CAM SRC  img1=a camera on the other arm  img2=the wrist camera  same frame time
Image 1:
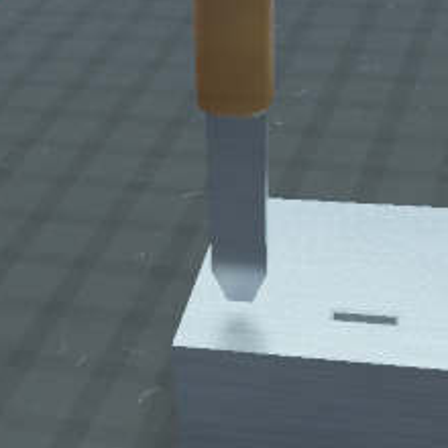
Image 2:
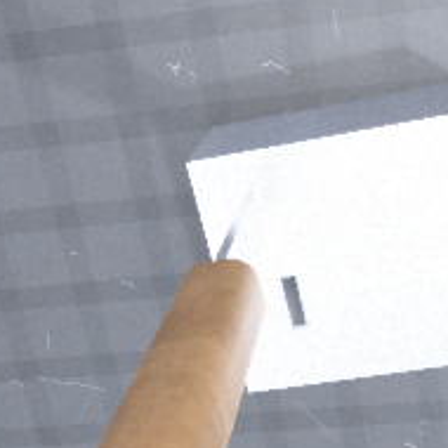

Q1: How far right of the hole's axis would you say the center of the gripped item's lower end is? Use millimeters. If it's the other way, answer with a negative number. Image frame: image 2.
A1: -14.4
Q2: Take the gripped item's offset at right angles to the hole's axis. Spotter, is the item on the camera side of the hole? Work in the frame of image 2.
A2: Yes
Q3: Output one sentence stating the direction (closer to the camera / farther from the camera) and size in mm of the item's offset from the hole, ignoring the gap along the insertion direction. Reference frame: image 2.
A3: The item is 24.1 mm closer to the camera.
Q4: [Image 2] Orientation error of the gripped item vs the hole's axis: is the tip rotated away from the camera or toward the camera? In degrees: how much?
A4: 0°
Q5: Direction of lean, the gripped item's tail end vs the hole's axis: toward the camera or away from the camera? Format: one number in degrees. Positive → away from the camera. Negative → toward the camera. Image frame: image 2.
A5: 0
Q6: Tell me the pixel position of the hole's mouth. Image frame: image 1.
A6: (364, 316)
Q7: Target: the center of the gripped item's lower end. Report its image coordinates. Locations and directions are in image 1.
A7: (240, 300)
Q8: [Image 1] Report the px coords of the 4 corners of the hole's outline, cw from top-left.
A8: (334, 309), (396, 314), (395, 323), (332, 318)
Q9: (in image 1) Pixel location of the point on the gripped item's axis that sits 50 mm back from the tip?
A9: (235, 95)
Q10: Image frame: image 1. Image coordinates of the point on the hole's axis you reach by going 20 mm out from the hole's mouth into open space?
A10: (368, 239)
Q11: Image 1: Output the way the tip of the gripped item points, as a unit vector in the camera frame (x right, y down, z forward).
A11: [0.08, 0.80, 0.59]
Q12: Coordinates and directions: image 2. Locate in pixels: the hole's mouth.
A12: (293, 302)
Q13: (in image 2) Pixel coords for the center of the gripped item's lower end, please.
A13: (261, 204)
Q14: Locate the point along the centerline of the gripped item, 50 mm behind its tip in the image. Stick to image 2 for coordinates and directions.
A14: (224, 298)
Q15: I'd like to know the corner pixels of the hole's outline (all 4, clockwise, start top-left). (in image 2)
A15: (280, 279), (294, 277), (306, 325), (291, 328)
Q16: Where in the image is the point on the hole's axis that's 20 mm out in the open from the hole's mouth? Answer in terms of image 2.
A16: (284, 341)
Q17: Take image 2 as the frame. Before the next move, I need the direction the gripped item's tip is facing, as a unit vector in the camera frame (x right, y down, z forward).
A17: [0.09, -0.38, 0.92]
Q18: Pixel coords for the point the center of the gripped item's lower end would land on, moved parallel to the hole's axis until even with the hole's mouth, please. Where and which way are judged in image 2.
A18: (262, 200)
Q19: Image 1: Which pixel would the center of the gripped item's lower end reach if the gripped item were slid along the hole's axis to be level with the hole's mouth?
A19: (240, 309)
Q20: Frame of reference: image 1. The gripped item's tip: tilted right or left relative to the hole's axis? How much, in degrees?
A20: 0°
